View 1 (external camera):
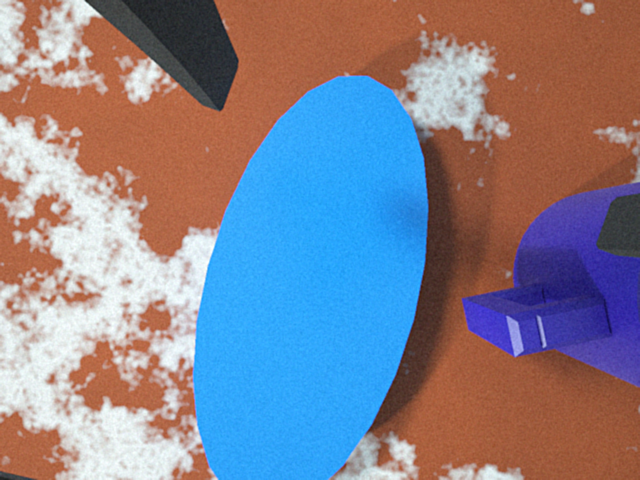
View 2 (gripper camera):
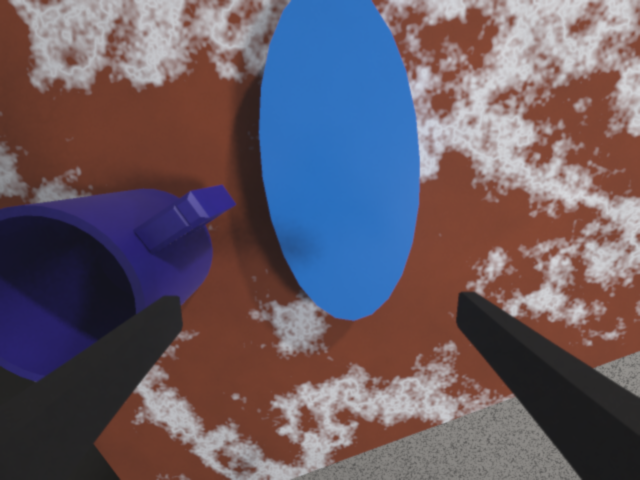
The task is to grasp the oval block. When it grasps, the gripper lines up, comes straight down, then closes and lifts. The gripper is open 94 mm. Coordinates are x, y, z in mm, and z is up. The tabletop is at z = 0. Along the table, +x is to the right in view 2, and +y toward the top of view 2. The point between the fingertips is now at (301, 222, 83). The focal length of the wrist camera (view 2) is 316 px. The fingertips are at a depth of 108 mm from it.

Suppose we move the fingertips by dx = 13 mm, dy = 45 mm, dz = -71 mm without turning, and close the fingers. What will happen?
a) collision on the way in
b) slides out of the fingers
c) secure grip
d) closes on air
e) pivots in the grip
c

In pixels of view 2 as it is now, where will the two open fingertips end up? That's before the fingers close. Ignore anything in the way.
(254, 170) and (432, 168)
